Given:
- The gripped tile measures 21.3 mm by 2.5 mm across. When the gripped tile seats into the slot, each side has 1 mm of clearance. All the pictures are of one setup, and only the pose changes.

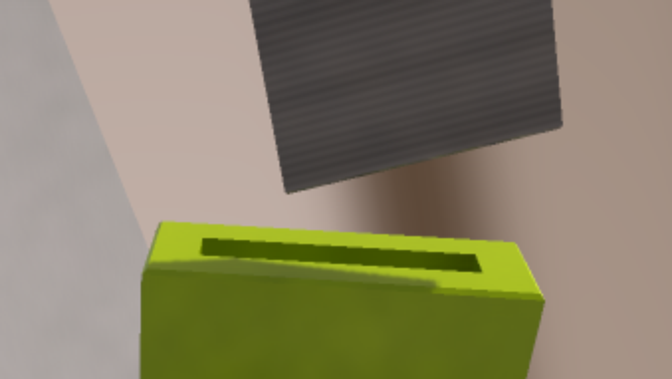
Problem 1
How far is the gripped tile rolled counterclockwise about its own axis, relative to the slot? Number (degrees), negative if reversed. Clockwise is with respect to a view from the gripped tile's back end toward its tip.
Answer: 0.7
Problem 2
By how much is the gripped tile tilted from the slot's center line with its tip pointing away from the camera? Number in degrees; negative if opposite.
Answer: -8.2
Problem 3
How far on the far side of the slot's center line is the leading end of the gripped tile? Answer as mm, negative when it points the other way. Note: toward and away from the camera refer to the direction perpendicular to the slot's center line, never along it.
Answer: -0.1
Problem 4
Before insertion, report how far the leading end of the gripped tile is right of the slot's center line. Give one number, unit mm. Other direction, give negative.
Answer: 5.3
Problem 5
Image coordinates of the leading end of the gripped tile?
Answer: (419, 161)
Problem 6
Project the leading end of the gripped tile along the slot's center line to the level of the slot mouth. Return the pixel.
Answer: (402, 261)

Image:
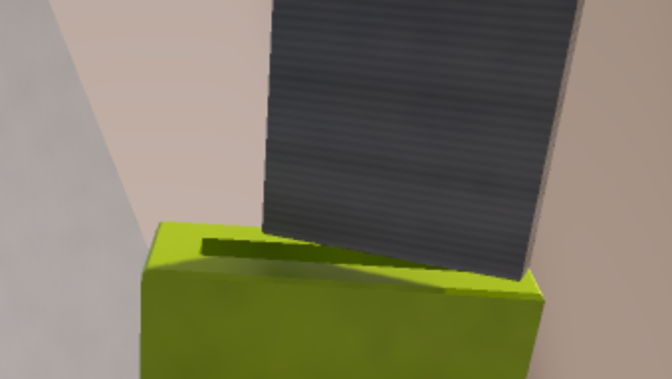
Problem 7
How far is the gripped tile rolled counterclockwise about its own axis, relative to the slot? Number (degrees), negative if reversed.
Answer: -22.8
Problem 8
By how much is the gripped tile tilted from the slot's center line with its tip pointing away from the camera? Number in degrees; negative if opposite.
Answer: 3.4
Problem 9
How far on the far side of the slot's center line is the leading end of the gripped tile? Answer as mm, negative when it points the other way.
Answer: -3.5
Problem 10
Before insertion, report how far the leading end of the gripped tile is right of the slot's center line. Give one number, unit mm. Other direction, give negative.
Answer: 4.1
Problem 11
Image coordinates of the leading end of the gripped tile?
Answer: (389, 252)
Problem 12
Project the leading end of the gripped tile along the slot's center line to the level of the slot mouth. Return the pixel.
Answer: (386, 274)

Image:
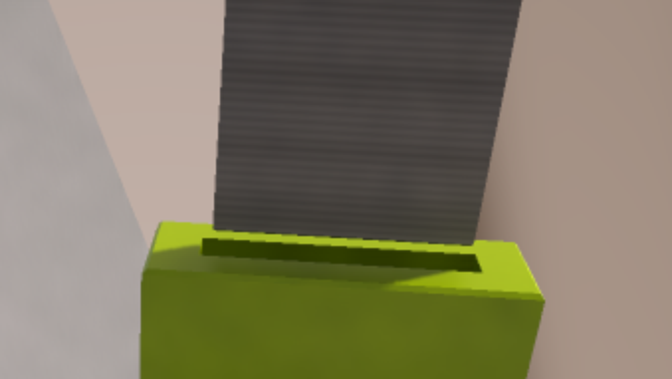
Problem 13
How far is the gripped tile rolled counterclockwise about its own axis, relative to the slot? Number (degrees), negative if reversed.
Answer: 0.0
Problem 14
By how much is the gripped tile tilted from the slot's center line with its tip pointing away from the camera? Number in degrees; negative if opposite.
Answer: 0.0
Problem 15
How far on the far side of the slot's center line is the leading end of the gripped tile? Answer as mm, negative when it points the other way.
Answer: 0.0
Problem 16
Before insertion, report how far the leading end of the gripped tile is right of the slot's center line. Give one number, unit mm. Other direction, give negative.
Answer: 0.0
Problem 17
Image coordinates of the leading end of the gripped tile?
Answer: (341, 234)
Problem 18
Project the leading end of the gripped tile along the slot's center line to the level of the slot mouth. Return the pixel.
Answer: (338, 254)

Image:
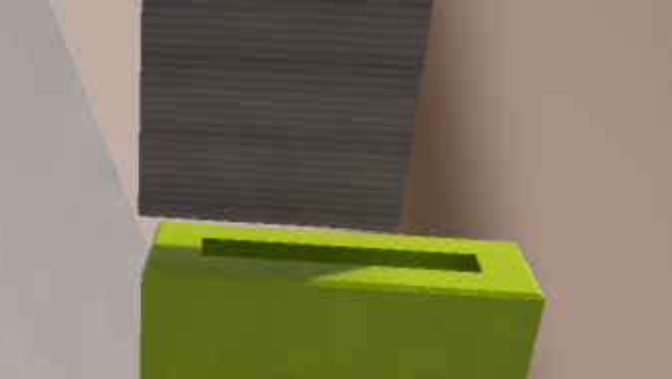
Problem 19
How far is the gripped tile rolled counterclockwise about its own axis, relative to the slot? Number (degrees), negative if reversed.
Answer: 0.0
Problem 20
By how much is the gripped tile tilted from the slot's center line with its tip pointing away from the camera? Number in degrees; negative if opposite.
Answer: 0.0
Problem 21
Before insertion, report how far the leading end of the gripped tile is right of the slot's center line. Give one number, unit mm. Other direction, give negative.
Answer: -6.2
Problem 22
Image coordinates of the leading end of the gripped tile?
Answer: (266, 219)
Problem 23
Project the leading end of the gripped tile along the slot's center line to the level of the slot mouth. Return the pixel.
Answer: (264, 250)

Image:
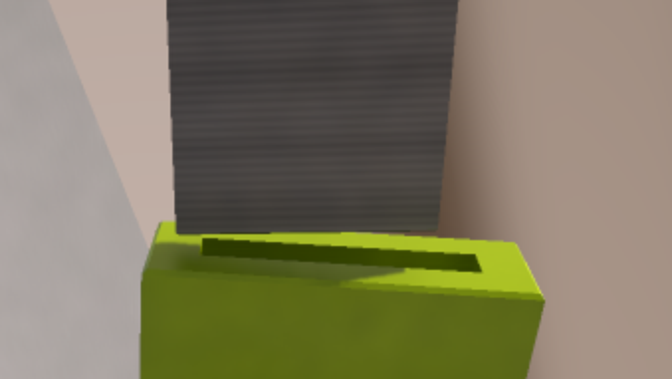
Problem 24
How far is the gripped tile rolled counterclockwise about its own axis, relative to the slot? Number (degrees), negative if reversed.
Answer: -1.1
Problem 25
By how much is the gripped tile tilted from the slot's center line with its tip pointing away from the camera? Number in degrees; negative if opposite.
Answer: -1.7
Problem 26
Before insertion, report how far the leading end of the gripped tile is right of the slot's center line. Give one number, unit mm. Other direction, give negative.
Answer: -3.0
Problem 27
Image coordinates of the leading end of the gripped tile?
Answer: (304, 229)
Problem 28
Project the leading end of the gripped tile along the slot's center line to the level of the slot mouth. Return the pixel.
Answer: (302, 253)

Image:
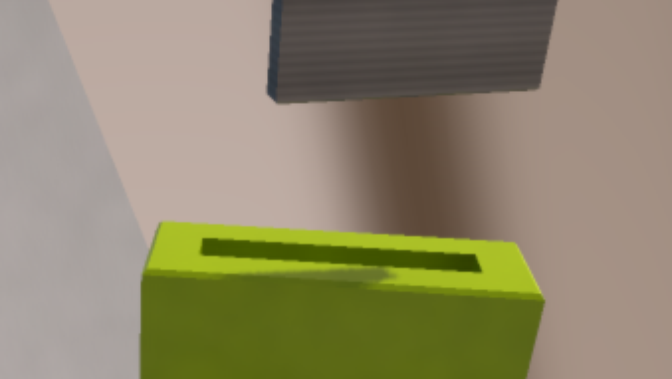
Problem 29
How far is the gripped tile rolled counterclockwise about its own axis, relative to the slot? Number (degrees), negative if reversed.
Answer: 17.8
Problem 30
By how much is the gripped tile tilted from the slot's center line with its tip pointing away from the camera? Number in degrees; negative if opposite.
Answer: 2.7
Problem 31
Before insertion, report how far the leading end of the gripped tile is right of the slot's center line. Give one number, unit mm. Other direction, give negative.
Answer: 3.4
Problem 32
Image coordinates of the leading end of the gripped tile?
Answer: (403, 93)
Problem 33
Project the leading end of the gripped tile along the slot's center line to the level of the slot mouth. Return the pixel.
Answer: (379, 256)

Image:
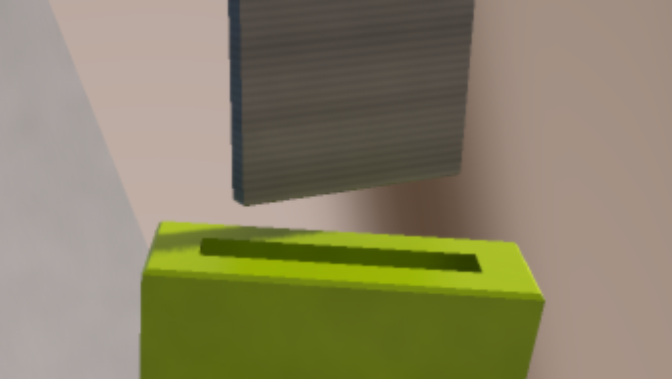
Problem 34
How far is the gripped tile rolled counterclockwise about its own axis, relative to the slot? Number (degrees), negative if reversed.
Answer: 24.8
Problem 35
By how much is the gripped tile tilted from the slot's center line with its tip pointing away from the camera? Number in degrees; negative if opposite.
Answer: -2.5
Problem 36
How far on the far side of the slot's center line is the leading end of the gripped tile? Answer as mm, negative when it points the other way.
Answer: 9.3
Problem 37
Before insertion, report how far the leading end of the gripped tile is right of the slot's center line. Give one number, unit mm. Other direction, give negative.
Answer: 0.1
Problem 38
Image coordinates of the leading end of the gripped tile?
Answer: (348, 188)
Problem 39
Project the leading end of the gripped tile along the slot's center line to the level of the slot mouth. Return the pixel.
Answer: (344, 220)

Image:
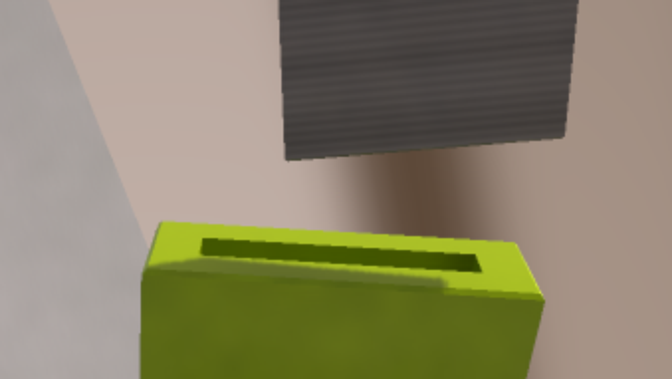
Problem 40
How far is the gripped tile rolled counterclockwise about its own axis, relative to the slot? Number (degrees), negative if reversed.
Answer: 0.0
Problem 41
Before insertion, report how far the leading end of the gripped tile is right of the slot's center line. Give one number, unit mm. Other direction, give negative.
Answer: 5.3
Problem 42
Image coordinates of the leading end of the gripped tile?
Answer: (420, 146)
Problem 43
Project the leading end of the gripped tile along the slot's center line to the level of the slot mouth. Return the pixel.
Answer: (402, 258)
